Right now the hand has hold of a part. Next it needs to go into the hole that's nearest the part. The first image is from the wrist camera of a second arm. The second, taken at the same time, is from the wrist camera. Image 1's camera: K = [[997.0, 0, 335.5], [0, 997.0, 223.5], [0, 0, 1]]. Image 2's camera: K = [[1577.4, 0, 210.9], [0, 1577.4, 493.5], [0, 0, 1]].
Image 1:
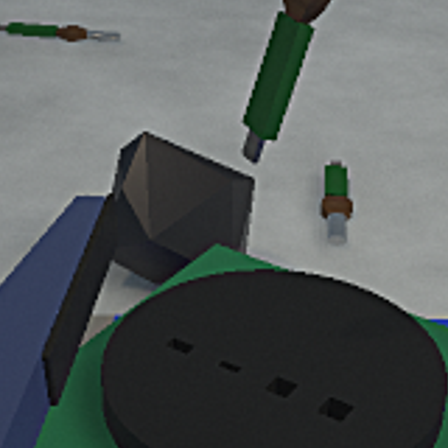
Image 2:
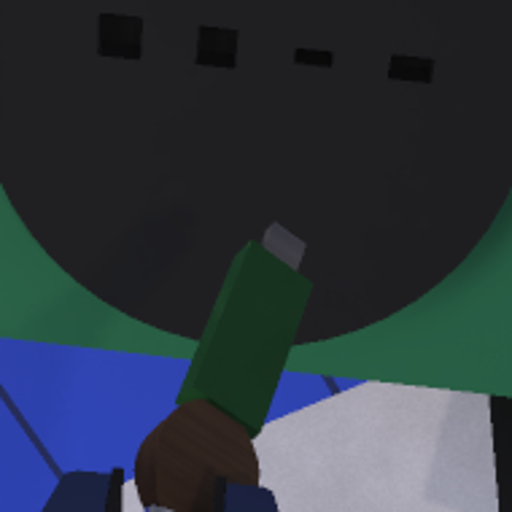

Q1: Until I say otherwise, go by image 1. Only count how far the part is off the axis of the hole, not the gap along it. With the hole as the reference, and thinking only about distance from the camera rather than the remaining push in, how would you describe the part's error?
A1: Further from the camera than the target
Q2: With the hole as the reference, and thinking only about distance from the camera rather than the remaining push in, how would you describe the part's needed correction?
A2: Closer to the camera
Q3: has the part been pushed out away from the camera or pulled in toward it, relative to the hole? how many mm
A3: pushed out away from the camera, 2.1 mm
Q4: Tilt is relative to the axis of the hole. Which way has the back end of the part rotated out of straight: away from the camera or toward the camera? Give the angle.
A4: Away from the camera, 8°
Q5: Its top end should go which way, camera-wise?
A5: Toward the camera.
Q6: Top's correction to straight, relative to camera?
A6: 8° toward the camera.
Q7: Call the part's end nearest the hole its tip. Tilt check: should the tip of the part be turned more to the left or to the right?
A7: right
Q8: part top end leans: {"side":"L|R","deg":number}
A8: {"side":"R","deg":15}
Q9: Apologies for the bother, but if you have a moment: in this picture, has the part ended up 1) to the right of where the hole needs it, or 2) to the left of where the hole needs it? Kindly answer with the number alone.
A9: 1
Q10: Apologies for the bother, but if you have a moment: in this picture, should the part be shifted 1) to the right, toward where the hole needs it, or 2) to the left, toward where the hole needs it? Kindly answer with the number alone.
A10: 2
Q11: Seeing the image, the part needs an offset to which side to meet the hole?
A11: The left
